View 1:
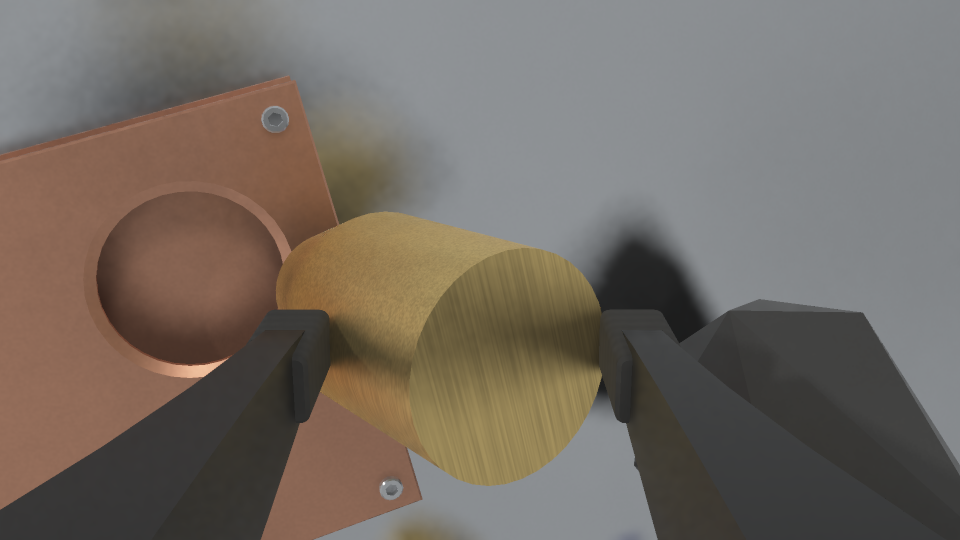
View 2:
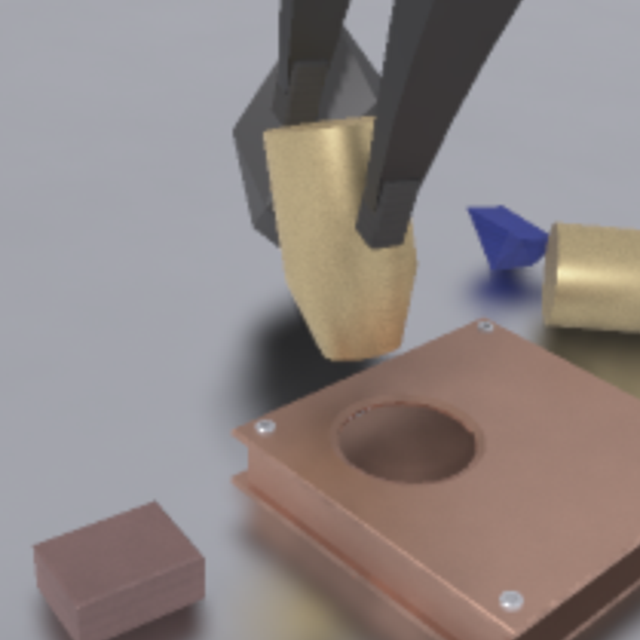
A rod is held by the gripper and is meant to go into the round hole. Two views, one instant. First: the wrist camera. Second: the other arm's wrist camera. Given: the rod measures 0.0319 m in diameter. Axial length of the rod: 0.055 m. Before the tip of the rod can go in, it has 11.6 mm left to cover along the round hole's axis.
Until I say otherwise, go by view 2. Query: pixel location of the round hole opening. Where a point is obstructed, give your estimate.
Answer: (408, 437)
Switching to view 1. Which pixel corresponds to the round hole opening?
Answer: (192, 281)
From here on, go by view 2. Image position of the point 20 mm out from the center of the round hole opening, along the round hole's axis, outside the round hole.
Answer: (414, 364)
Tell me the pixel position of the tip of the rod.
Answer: (362, 348)
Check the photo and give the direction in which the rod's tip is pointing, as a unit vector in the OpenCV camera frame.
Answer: [0.11, 0.97, 0.23]
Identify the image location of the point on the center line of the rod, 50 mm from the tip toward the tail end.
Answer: (334, 144)
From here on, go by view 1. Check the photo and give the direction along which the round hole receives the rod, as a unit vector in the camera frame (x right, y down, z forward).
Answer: [-0.26, -0.24, 0.93]
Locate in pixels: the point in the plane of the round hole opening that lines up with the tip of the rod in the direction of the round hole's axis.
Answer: (319, 271)
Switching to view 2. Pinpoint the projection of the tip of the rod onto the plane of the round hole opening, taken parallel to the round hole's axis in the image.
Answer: (359, 388)
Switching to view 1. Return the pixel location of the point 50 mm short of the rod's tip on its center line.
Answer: (493, 359)
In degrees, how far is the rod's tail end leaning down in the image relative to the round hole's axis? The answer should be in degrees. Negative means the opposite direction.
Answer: -2
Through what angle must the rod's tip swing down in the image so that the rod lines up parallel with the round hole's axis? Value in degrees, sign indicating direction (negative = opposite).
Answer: -2
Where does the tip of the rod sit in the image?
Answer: (326, 287)
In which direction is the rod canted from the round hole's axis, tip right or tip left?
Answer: Left
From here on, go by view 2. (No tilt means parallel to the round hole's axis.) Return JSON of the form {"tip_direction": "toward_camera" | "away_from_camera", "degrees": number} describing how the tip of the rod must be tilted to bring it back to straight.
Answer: {"tip_direction": "away_from_camera", "degrees": 16}
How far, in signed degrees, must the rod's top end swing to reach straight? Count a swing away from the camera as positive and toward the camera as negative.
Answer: -16°
